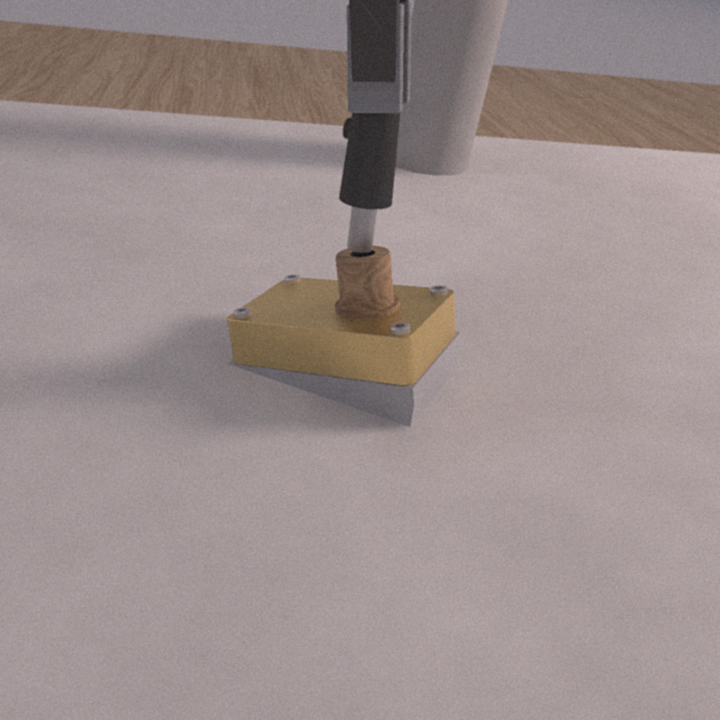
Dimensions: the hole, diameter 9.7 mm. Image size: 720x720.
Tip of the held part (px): (359, 248)
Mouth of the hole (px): (362, 253)
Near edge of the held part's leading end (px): (359, 252)
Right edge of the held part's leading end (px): (371, 249)
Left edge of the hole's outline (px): (349, 254)
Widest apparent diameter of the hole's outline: 26 px
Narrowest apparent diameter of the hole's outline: 8 px
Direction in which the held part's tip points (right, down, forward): [-0.12, 0.87, 0.48]
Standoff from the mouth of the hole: 2 mm
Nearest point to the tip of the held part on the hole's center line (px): (362, 248)
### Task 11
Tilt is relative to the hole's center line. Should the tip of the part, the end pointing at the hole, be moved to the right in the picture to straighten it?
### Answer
Yes
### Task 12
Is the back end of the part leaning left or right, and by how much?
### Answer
Right, 11°
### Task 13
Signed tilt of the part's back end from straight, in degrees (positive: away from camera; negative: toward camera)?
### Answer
-5°
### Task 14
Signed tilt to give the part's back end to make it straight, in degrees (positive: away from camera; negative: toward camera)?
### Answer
+5°
